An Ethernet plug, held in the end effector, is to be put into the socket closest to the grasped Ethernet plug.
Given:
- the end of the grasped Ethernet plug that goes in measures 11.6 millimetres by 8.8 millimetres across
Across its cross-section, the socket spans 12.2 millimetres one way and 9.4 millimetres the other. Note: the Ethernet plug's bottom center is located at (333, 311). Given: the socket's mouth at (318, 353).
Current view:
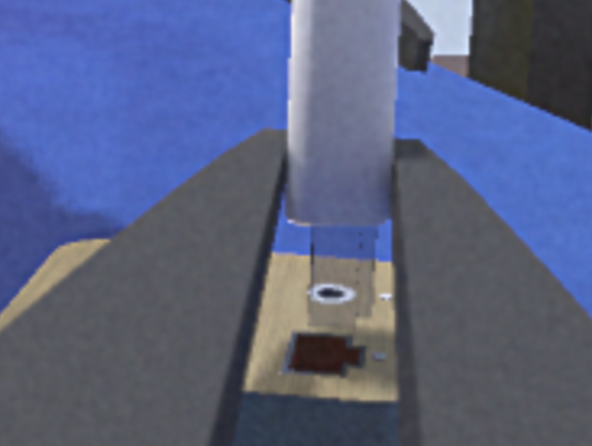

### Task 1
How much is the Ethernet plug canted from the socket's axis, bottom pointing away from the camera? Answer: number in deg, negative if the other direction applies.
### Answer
0
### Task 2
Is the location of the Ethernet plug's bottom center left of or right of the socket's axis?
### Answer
Right
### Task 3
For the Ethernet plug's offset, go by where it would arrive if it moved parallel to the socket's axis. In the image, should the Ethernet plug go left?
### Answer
Yes
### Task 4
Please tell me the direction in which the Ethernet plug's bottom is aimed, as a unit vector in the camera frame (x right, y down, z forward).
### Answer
[-0.05, 0.99, 0.14]
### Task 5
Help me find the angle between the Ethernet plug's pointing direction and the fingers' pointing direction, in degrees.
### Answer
90
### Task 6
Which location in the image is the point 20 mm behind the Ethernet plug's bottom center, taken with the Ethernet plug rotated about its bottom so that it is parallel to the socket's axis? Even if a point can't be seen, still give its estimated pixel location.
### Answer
(342, 174)
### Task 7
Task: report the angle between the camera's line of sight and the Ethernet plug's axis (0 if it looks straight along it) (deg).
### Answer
68
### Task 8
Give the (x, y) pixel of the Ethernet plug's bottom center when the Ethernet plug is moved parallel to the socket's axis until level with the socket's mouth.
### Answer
(330, 346)
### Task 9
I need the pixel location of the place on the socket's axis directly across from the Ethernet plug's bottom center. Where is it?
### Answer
(320, 317)
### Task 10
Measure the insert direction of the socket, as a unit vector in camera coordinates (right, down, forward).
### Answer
[-0.07, 0.99, 0.15]
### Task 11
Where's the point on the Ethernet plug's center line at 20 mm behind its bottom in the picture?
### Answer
(339, 174)
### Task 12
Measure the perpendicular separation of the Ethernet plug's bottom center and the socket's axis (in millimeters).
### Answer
3
